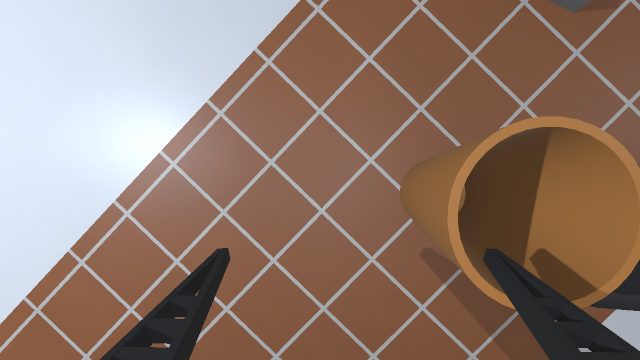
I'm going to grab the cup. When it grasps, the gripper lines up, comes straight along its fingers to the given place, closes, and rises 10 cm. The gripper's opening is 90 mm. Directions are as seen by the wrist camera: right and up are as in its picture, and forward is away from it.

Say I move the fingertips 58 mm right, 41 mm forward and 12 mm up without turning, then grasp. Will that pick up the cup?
Yes.

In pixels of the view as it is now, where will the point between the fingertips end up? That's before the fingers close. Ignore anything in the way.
[460, 207]

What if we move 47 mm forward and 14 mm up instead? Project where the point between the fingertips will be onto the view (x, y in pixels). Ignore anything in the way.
[343, 202]

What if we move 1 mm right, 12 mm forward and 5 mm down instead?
[352, 258]

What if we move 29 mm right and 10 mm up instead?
[438, 224]

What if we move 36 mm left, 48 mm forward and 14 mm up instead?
[275, 203]

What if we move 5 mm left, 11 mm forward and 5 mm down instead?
[338, 259]

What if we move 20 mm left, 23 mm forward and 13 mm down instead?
[302, 270]

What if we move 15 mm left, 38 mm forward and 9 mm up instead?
[315, 214]

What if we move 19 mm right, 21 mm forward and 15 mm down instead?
[393, 276]
